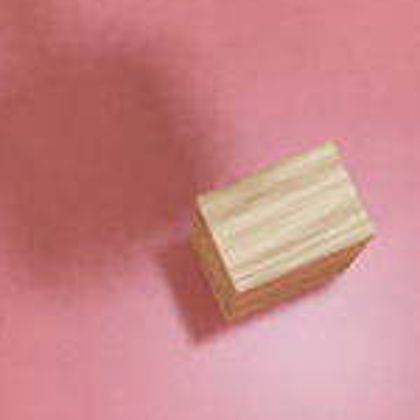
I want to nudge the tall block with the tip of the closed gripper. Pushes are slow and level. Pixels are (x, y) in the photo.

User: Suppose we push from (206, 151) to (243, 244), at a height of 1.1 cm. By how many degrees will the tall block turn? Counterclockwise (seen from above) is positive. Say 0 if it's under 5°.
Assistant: 22

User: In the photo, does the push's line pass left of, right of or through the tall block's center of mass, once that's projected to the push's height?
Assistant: Left of it
